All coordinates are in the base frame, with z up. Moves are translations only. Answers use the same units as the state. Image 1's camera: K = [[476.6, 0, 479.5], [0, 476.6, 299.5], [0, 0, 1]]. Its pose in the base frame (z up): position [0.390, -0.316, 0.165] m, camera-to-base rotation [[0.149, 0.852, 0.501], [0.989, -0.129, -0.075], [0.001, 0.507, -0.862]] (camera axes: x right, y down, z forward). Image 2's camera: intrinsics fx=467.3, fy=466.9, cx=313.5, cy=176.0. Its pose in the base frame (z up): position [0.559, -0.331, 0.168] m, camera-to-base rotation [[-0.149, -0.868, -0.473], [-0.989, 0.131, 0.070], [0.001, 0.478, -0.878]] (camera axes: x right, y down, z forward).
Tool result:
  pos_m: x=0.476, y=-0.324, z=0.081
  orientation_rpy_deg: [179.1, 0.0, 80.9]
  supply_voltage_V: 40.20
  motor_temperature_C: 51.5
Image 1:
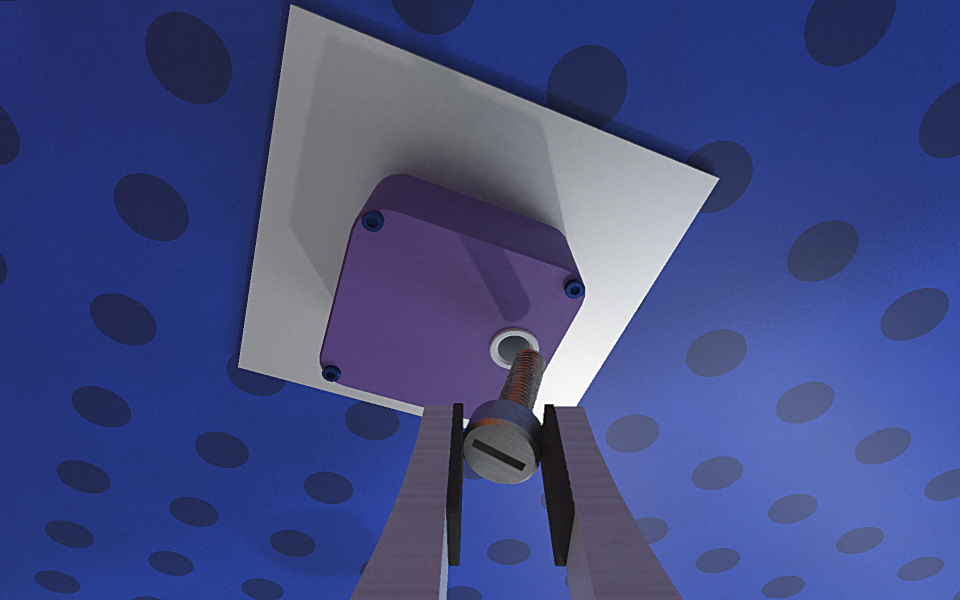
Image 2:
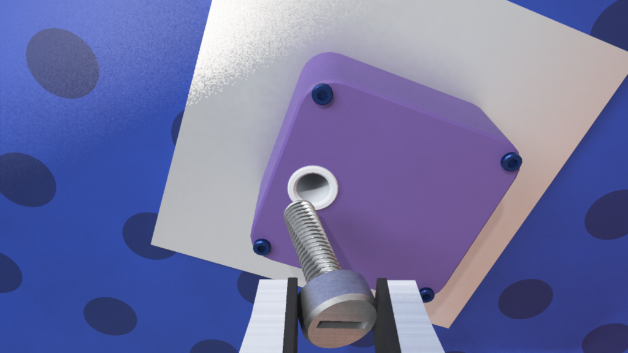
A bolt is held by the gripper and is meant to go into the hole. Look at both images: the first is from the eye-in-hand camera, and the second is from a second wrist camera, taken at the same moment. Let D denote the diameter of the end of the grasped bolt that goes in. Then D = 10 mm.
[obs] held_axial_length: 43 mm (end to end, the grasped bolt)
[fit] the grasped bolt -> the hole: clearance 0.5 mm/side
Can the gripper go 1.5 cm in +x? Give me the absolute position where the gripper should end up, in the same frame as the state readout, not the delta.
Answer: x=0.491, y=-0.324, z=0.081

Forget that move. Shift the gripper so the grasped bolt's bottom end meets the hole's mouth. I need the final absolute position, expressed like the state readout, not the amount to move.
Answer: x=0.478, y=-0.329, z=0.072
